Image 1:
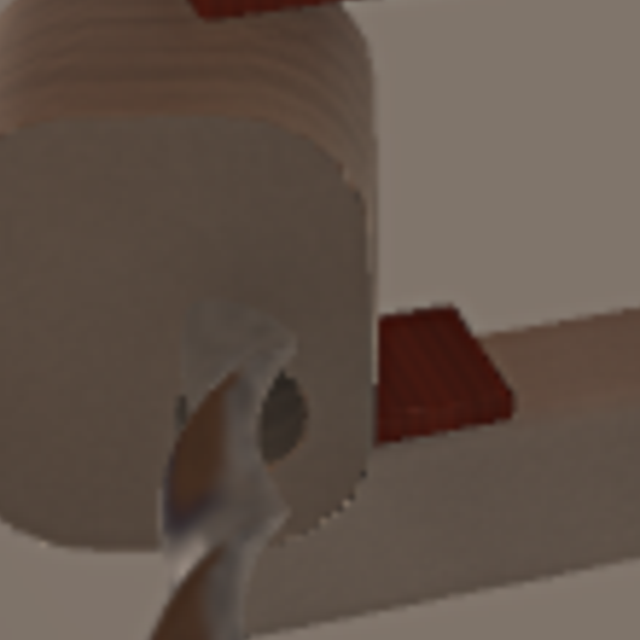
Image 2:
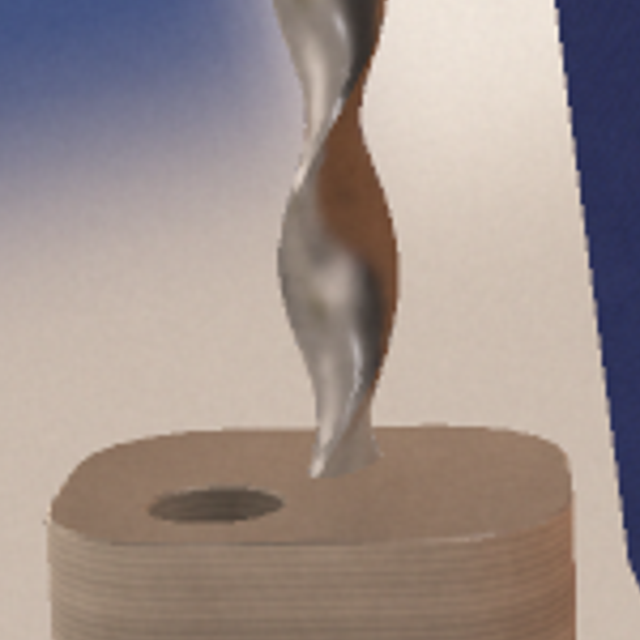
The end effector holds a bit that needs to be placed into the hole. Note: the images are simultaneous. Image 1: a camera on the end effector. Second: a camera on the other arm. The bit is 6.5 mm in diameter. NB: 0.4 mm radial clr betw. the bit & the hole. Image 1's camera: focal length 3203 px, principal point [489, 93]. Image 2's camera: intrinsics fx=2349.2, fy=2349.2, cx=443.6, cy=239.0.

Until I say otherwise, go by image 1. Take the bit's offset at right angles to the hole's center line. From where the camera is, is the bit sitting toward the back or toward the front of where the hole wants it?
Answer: front

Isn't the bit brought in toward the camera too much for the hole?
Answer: Yes

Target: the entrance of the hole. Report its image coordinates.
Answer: [242, 416]

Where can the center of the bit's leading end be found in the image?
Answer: [241, 327]

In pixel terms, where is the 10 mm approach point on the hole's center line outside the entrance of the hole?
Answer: [233, 515]

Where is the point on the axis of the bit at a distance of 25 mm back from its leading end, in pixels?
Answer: [215, 590]

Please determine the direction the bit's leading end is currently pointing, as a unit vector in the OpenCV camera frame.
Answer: [-0.02, -0.44, 0.90]

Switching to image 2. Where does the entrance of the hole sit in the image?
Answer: [215, 503]

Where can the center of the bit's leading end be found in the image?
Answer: [345, 463]

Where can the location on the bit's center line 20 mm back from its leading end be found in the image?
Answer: [332, 93]

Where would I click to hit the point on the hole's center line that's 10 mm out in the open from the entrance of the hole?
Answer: [207, 322]

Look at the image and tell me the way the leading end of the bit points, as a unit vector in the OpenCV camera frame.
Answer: [0.03, 0.99, 0.16]

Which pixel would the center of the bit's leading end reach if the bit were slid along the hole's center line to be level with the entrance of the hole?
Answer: [346, 502]

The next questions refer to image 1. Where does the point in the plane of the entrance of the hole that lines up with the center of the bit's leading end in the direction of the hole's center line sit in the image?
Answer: [242, 308]
